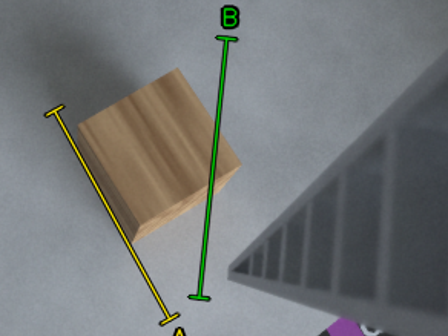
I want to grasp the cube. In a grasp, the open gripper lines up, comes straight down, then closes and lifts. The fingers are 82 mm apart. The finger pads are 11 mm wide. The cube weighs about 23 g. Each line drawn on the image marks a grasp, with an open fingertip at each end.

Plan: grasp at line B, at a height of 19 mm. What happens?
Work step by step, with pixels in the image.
Open fingertips: (199, 297) and (226, 38)
Way in: clear.
The fingers overlap it by 15 mm from their tips.
They meet a corner or a slope.
That's too steep for friction to hold.
Answer: It slips out as the fingers close.
